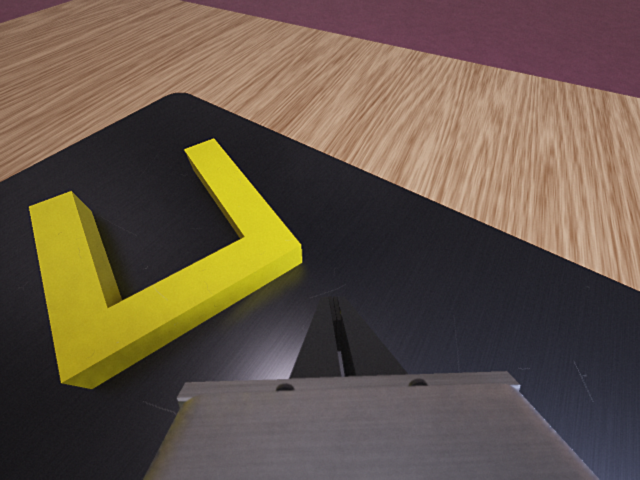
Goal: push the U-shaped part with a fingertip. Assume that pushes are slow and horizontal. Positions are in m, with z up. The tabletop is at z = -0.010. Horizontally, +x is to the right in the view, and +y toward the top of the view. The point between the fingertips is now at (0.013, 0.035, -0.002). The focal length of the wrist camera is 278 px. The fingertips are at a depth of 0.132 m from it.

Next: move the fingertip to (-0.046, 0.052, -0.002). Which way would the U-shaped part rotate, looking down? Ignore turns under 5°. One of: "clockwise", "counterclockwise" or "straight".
straight

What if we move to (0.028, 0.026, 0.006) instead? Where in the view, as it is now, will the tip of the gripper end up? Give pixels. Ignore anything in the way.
(369, 323)
